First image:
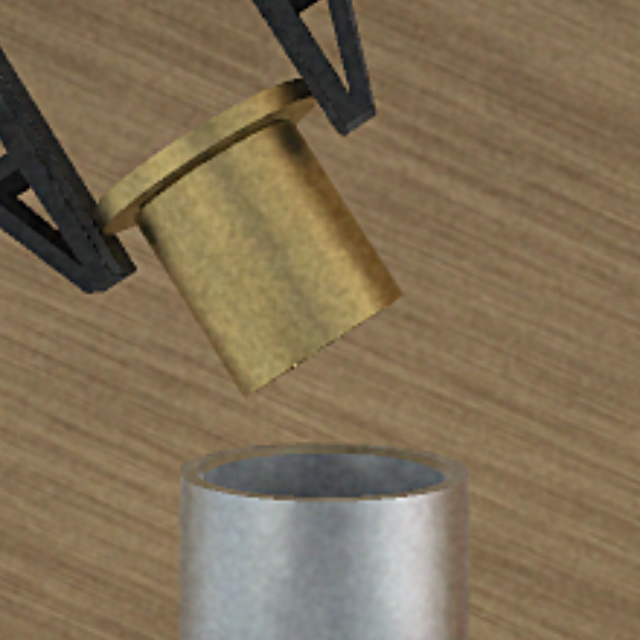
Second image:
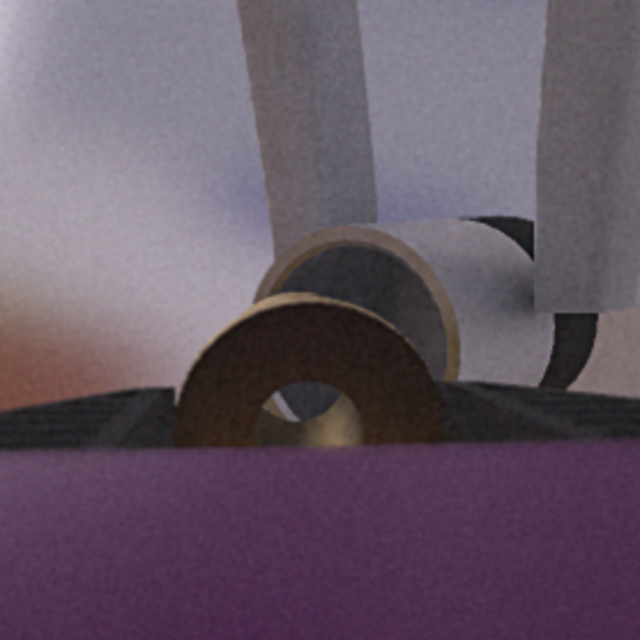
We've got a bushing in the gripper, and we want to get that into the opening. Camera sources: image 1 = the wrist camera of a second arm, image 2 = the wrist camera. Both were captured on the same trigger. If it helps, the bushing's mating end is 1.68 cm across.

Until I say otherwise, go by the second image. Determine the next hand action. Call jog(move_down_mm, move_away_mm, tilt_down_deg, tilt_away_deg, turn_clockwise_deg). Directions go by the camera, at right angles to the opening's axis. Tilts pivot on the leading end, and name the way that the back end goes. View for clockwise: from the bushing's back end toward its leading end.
jog(-1.8, -0.3, -13, 31, 0)

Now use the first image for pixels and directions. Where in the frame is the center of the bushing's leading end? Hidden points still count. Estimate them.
(324, 346)

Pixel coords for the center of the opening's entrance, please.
(324, 469)

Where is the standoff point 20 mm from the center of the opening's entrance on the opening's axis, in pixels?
(325, 239)

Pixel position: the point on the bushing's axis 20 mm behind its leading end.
(205, 156)

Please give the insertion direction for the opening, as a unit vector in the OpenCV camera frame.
[0.00, 1.00, -0.03]

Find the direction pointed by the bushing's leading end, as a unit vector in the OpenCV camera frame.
[0.54, 0.83, -0.15]

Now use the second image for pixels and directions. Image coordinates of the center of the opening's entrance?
(348, 347)

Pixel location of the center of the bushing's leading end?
(298, 376)

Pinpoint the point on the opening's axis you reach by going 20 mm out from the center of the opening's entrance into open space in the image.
(244, 369)

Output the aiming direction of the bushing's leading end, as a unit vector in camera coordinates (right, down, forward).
[0.01, -0.24, 0.97]

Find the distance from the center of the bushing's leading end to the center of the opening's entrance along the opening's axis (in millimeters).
10.4 mm

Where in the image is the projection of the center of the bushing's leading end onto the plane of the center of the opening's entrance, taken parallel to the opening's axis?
(349, 364)

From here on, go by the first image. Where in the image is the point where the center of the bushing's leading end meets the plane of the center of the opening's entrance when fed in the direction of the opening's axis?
(324, 465)

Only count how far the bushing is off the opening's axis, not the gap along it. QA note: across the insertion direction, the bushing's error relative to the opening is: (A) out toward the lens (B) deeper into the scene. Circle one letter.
B

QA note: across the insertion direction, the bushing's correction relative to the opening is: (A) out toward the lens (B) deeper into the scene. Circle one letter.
A
